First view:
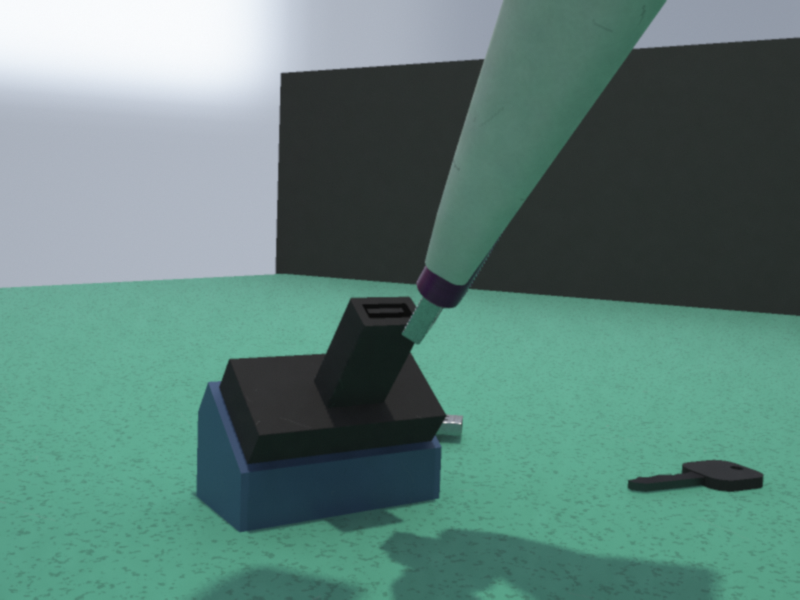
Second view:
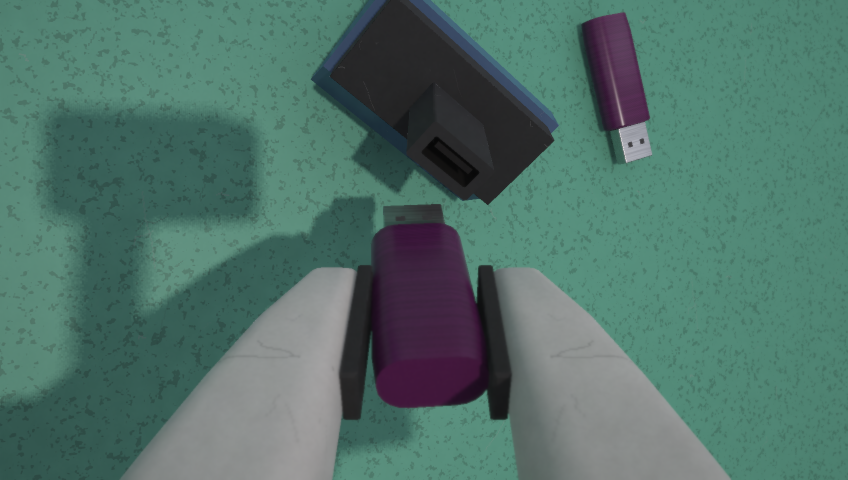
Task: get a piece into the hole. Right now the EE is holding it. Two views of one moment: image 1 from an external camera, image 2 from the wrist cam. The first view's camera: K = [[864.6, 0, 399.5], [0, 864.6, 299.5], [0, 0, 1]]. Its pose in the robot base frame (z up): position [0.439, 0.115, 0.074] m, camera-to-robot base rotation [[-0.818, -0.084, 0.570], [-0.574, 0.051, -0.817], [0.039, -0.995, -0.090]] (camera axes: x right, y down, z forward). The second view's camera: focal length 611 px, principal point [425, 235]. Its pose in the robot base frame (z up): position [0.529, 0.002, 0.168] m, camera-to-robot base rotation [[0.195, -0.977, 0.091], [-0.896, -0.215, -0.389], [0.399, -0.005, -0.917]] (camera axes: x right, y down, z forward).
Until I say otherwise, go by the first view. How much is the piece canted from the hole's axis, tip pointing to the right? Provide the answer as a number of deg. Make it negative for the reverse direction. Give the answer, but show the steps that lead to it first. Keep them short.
Tip at [418, 328]
10 mm back along its center line: [437, 294]
If it were straight, that would be at [435, 295]
The difference has a component of 1.8 px to the right
At about 4.63 px/mm, that's 1.8 / 4.63 = 0.4 mm
Its back end leans asin(0.4 / 10) = 2° that way, so its tip points to the left
Final answer: -2
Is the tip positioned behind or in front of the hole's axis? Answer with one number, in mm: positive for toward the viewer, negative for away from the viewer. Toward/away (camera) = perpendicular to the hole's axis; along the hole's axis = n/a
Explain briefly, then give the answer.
The first view: tip at [418, 328], hole at [388, 310]
The second view: tip at [412, 213], hole at [450, 162]
Let g be the gap along the axis, d the offset away from the first view's camera, and s the offset to the right in the first view
s ≈ 8.0 mm
In the first view it looks -0.6 mm out along the axis: 0.8 g + 0.59 d - 0.01 s = -0.6
In the second view it looks -8.9 mm across the axis (right is positive): 1.0 d + 0.01 s = -8.9
Solving: g = 6.0 mm, d = -9.0 mm
Final answer: 9.0
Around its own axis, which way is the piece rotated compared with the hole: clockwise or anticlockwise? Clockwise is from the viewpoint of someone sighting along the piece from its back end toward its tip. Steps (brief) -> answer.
Across its tip, its midline runs from [409, 323] to [427, 333]
Matched to the hole, that would run from [414, 321] to [422, 335]
So it's rolled about 41° anticlockwise
Final answer: Anticlockwise
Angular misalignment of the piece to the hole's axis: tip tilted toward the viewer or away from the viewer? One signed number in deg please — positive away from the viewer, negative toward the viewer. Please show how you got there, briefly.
If it were straight, the piece would be seen about 53° from end-on
It's seen about 58° from end-on
Its back end leans 58 - 53 = 5° away from the viewer, so its tip points toward the viewer
Final answer: -5
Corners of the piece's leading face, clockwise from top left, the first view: [418, 312], [435, 322], [418, 345], [400, 334]
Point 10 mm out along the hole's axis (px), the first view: [403, 279]
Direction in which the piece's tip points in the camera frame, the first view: [-0.41, 0.75, 0.52]
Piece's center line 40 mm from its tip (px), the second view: [428, 342]
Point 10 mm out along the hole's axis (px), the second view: [452, 182]
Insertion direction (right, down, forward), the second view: [0.00, -0.50, 0.87]
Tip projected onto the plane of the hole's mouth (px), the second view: [412, 200]
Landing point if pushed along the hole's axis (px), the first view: [408, 347]
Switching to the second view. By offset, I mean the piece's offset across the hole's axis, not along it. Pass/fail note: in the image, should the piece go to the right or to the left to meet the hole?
To the right
